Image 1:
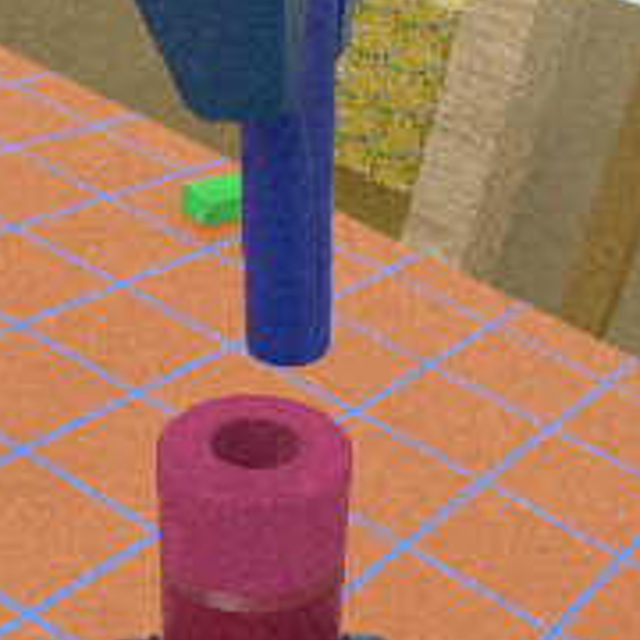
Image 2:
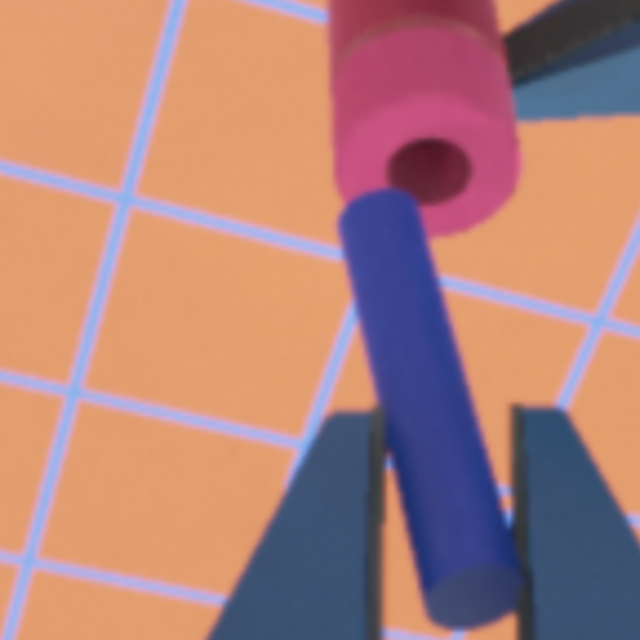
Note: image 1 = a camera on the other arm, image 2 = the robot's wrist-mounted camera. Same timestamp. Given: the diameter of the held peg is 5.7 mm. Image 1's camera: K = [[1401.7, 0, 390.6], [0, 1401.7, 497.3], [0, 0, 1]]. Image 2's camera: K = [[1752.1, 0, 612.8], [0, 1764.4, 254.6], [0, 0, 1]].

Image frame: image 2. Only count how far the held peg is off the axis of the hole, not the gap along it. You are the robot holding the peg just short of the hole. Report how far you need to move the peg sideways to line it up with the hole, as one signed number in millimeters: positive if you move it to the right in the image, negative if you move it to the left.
+3.7 mm
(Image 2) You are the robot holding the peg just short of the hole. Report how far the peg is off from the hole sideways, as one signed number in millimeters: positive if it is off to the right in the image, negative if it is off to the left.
-3.7 mm
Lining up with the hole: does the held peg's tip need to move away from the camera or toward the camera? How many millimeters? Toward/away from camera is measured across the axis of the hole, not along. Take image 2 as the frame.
Away, 1.2 mm
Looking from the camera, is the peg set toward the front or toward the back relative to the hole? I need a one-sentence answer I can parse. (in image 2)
It is set toward the front.
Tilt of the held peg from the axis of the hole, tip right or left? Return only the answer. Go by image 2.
Left
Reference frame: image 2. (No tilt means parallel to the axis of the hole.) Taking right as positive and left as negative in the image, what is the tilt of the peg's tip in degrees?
-7°
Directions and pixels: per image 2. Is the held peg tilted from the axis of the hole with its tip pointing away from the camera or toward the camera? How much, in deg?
0°
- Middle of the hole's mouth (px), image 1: (255,442)
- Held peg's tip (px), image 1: (288,341)
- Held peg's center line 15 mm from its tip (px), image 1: (287,139)
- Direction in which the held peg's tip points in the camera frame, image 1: [-0.05, 0.74, 0.68]
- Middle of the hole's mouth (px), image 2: (428,172)
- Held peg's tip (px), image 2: (379,221)
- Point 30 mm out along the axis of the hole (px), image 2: (463,506)
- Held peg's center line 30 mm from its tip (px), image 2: (470,578)
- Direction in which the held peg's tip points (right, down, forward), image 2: [-0.26, -0.66, 0.70]
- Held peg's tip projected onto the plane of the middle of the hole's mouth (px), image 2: (375,163)
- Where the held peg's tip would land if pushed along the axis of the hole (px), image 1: (285,417)
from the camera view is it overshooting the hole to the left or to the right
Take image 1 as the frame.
to the right
